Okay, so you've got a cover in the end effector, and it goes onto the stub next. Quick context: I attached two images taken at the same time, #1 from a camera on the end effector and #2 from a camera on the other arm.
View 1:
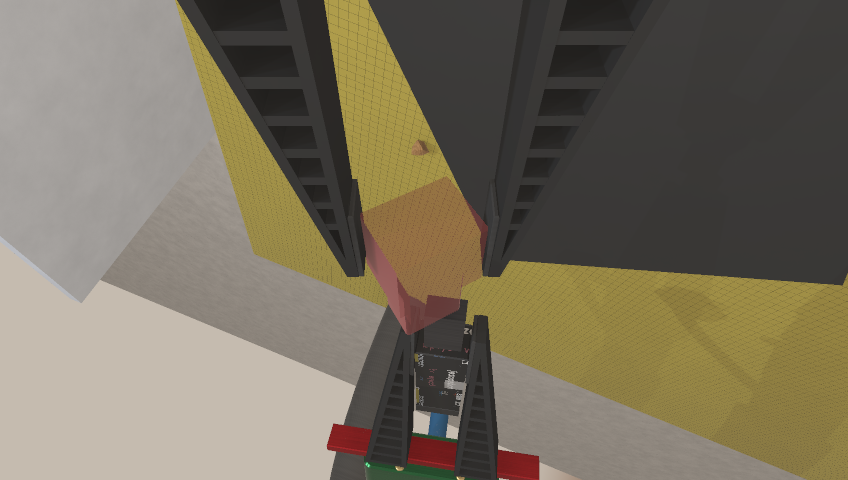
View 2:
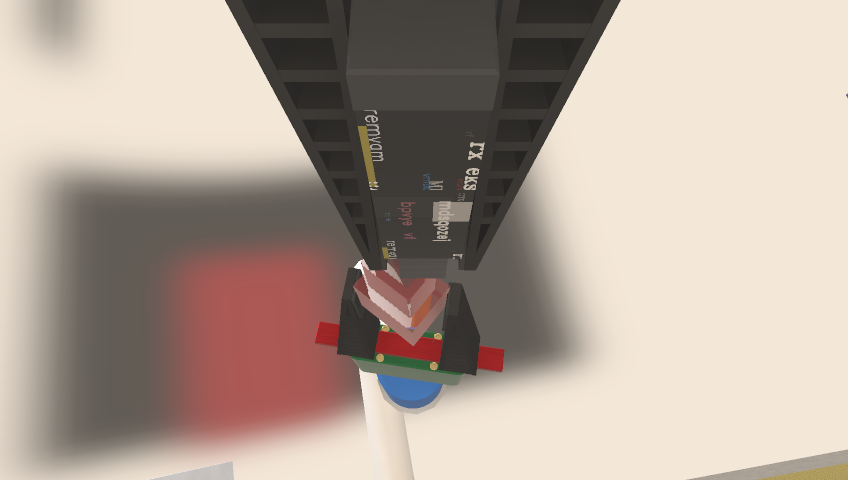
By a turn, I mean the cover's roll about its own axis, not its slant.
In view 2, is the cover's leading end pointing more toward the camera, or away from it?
Toward
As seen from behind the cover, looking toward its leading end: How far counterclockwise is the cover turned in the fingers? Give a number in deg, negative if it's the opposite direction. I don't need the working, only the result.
30
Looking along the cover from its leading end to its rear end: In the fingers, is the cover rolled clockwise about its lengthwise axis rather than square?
Yes
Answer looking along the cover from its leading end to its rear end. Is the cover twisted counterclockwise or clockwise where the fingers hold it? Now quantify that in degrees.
Clockwise, 30°
